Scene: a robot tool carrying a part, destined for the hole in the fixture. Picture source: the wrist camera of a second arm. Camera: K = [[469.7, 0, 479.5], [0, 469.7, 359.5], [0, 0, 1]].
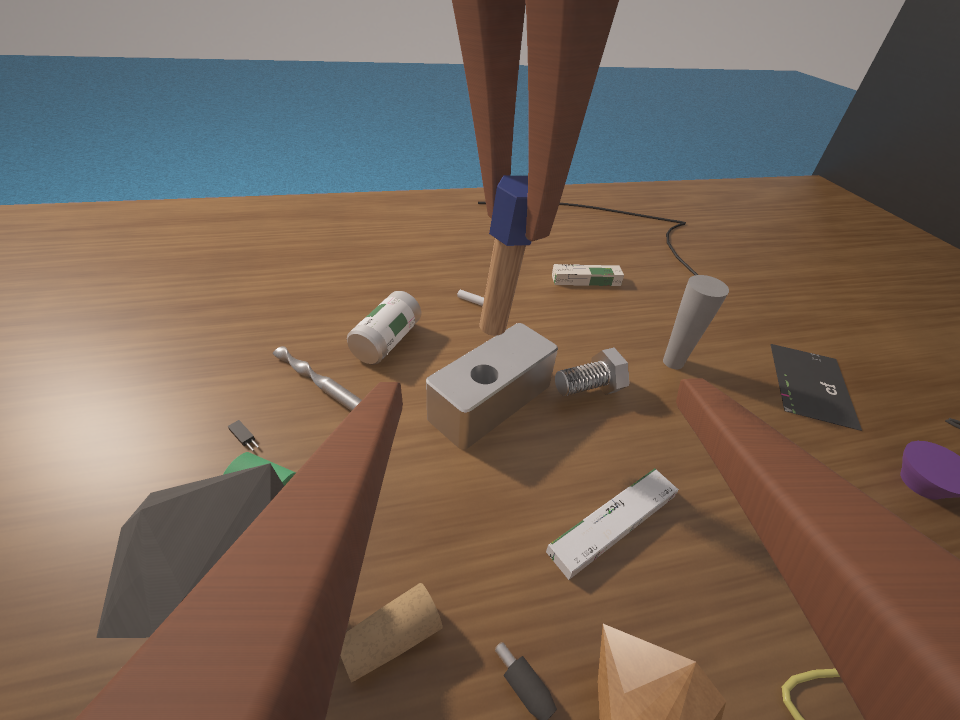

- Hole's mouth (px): (484, 374)
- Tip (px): (492, 327)
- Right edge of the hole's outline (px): (498, 375)
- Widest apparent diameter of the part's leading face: 23 px
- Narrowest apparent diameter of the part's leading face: 15 px
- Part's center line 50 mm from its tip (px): (506, 260)
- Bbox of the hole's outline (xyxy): [470, 364, 498, 384]
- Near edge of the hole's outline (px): (483, 384)
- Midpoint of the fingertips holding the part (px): (517, 227)
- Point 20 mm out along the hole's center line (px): (486, 352)
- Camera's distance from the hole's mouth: 31.7 cm
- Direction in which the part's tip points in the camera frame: [-0.13, 0.68, 0.72]
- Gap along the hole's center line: 41.0 mm
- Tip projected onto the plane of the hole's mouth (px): (487, 375)
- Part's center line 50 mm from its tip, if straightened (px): (499, 255)

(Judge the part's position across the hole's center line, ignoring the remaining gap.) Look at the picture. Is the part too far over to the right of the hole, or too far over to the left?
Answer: right

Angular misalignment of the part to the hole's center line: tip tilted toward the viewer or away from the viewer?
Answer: Away

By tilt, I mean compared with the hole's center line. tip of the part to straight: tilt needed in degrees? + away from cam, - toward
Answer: -3.9°

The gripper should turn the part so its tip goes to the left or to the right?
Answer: So the tip goes to the right.

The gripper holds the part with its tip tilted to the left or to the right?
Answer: The tip is tilted to the left.
